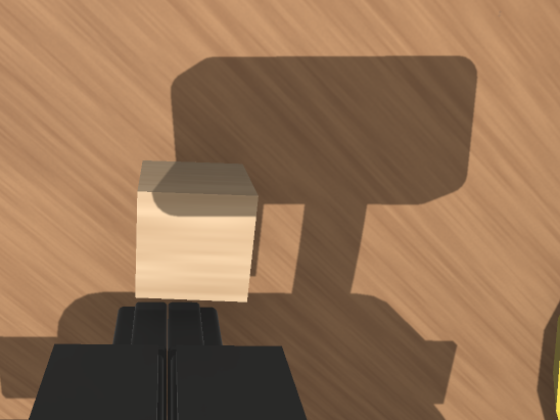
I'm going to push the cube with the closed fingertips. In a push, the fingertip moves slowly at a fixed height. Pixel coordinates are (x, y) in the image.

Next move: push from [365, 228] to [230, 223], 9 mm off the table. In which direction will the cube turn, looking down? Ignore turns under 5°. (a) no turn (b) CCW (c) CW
a
